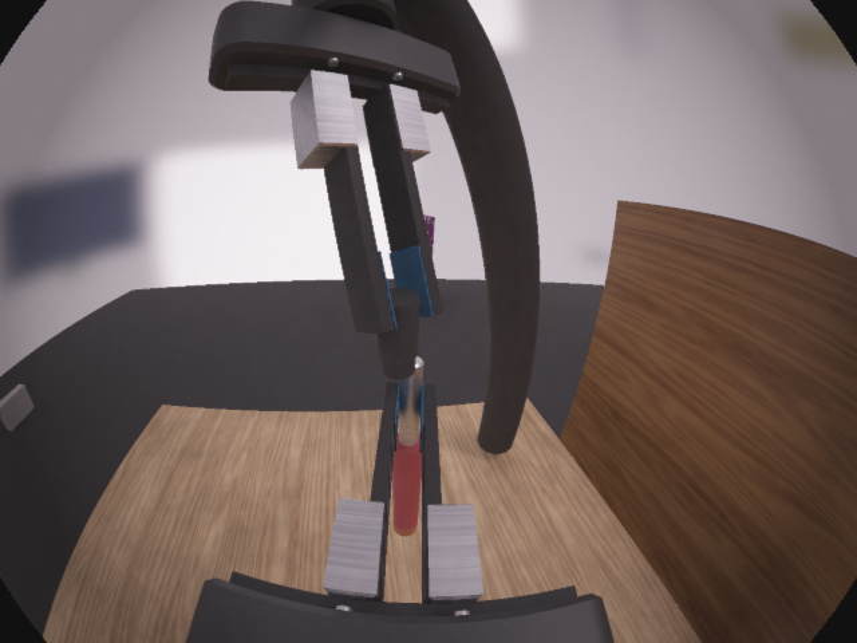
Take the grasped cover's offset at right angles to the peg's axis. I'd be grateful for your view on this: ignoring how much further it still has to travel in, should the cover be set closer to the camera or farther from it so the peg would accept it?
farther

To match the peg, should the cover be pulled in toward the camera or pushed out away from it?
Pushed out

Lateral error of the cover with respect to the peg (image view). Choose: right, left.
Left

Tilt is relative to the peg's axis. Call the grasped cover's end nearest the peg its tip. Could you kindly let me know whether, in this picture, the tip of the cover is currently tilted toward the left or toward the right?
The tip is tilted toward the right.

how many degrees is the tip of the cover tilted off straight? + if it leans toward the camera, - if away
-9°

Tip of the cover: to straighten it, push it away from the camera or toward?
Toward
